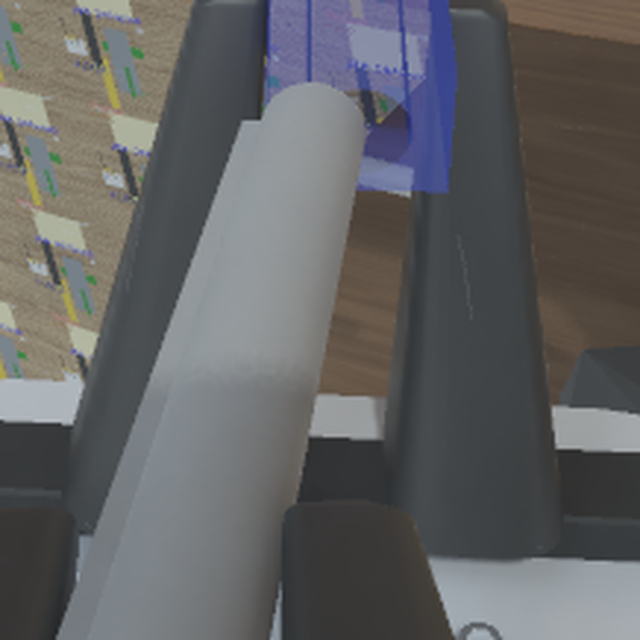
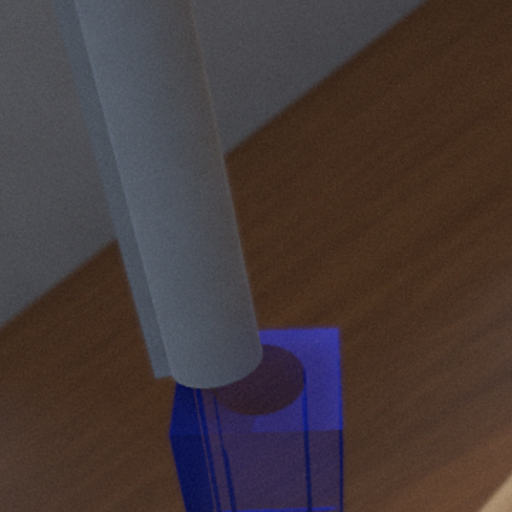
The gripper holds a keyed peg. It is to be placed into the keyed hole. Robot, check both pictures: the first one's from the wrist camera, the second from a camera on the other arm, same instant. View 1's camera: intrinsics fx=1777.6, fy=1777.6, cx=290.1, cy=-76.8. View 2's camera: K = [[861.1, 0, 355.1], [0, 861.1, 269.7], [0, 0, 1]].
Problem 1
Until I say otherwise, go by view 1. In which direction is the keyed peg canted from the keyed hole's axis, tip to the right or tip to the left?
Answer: right
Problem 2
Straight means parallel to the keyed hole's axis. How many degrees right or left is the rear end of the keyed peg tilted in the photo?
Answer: 6° left.
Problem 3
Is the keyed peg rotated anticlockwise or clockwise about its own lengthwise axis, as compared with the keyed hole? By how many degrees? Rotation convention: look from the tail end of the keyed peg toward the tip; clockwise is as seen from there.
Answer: 6° anticlockwise
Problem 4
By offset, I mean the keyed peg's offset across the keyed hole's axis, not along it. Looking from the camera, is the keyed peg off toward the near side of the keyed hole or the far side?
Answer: Near side
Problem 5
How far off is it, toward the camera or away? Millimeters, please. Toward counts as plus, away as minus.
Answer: +1.3 mm
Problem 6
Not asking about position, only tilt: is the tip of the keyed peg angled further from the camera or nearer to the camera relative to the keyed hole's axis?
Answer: further
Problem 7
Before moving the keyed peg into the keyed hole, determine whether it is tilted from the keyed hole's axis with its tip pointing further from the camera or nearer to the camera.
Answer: further
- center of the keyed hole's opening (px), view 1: x=359, y=132
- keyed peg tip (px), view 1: x=313, y=131
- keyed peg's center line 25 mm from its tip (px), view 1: x=274, y=279
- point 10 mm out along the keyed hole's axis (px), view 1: x=362, y=213
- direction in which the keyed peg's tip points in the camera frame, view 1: [0.12, -0.29, 0.95]
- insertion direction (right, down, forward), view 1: [0.01, -0.53, 0.85]
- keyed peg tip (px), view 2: x=217, y=361
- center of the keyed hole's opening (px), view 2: x=258, y=378
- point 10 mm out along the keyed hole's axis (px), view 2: x=250, y=301
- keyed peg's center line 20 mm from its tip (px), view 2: x=170, y=161
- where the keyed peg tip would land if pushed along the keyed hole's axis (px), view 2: x=218, y=371
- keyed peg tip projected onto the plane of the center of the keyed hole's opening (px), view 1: x=312, y=121
